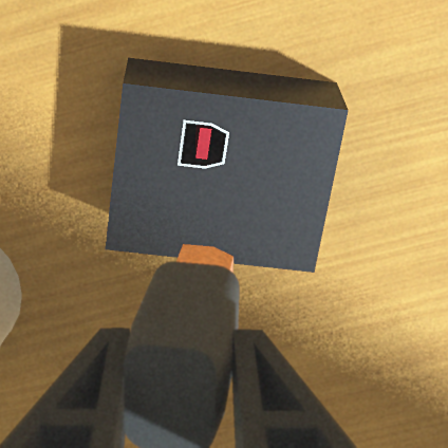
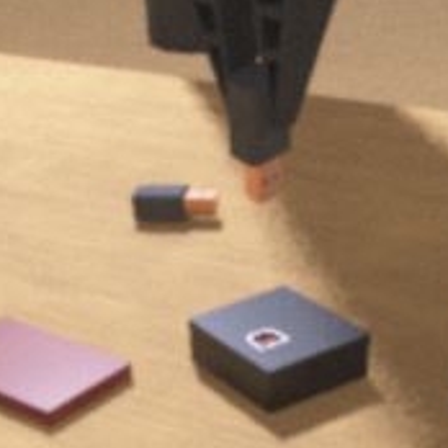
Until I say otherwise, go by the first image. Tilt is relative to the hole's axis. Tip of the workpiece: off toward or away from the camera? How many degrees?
Away, 9°
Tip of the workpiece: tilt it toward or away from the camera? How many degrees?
Toward, 9°
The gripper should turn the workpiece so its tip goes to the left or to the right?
So the tip goes to the left.
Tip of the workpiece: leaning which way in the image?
Right
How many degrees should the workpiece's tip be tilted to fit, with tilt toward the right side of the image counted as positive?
-8°
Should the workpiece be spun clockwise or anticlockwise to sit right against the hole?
clockwise
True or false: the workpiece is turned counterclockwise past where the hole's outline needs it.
True
